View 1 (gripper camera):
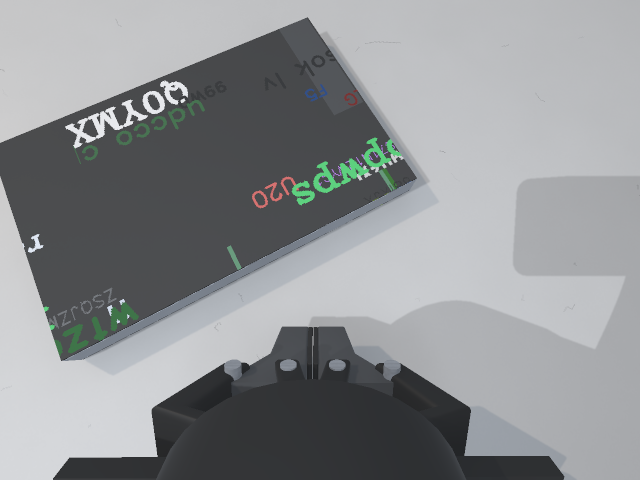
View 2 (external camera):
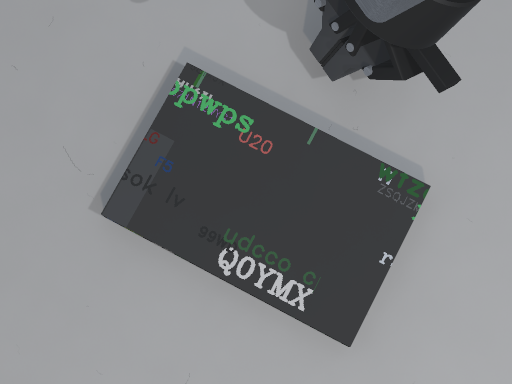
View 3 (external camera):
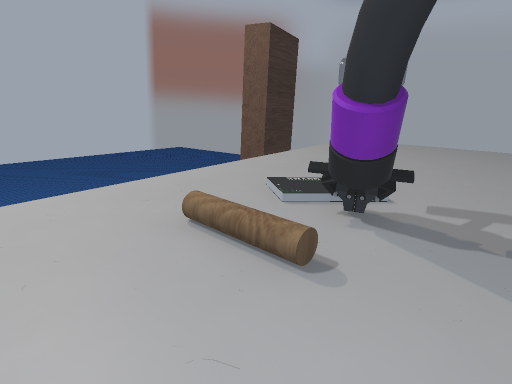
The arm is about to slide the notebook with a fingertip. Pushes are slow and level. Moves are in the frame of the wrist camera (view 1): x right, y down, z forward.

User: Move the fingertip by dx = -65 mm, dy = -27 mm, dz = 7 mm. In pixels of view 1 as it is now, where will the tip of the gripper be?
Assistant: (140, 276)

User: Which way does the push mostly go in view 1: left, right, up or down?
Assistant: left

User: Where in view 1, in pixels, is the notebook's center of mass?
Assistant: (207, 169)

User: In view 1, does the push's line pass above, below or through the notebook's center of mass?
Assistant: Below it

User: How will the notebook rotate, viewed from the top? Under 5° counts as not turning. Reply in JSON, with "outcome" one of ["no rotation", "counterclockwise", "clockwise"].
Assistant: {"outcome": "clockwise"}
